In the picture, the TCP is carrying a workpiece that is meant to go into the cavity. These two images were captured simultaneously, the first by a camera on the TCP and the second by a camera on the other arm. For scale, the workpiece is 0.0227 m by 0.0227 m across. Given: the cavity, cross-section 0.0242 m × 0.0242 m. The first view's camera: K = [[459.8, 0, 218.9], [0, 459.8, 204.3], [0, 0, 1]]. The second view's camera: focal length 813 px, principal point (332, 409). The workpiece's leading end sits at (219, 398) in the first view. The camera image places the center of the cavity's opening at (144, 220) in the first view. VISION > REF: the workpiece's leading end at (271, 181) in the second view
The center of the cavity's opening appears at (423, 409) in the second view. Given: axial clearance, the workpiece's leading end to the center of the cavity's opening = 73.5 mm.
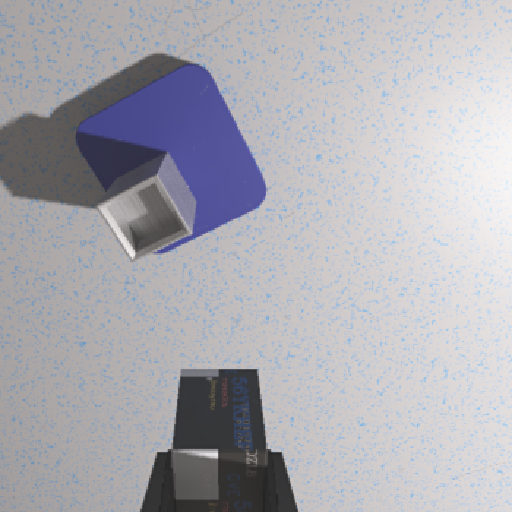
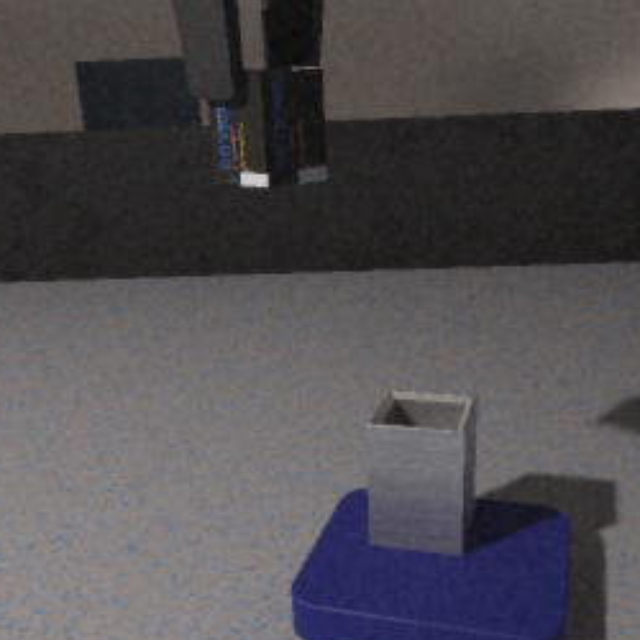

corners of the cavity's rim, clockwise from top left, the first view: (105, 209), (154, 184), (181, 231), (134, 254)
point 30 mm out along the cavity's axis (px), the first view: (131, 249)
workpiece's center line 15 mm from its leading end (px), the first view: (219, 438)
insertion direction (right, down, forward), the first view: [0.00, -0.33, 0.94]
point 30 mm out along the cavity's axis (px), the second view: (424, 319)
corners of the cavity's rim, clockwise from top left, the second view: (395, 393), (466, 398), (455, 427), (378, 421)
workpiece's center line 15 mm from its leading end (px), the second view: (267, 126)
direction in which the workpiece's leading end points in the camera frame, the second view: [0.04, 0.92, 0.39]
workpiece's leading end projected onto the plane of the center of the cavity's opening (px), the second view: (287, 417)
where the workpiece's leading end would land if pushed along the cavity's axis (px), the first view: (219, 281)
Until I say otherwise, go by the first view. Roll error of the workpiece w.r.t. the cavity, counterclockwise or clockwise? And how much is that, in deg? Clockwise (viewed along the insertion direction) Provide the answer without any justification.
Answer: 28 degrees clockwise
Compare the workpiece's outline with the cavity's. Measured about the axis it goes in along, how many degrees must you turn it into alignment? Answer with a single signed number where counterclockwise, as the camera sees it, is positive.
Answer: +28 degrees
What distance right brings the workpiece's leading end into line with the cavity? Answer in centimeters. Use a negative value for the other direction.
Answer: -3.77
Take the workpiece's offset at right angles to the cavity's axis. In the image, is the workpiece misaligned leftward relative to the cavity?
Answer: No
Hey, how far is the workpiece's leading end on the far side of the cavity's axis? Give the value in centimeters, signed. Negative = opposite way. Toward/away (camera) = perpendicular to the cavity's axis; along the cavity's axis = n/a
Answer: 2.32
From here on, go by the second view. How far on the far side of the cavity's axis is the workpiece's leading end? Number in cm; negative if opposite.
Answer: -0.34
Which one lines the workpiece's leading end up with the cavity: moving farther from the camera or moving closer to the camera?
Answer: farther
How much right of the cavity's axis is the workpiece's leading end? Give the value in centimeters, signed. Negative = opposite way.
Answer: -4.41
